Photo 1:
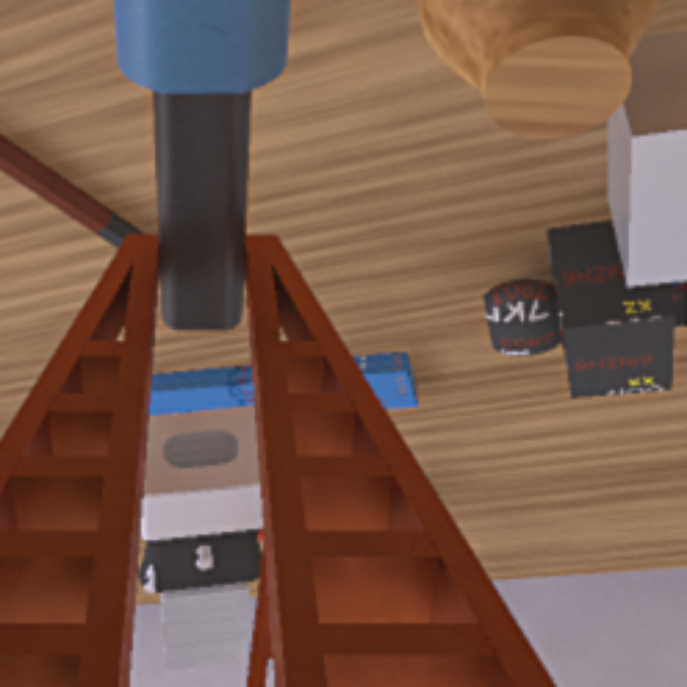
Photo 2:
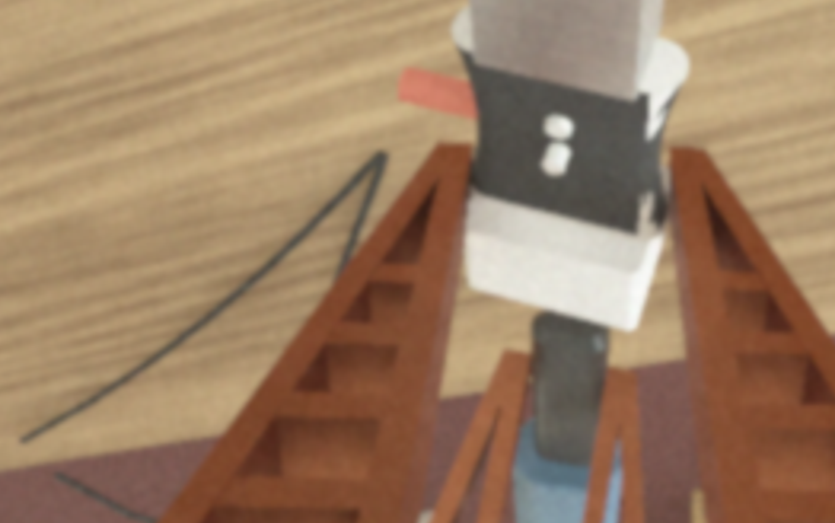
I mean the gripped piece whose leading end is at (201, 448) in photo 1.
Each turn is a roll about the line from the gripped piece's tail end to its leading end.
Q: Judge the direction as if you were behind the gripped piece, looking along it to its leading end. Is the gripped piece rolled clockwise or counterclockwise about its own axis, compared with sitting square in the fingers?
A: clockwise
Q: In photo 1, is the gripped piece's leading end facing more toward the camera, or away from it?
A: toward
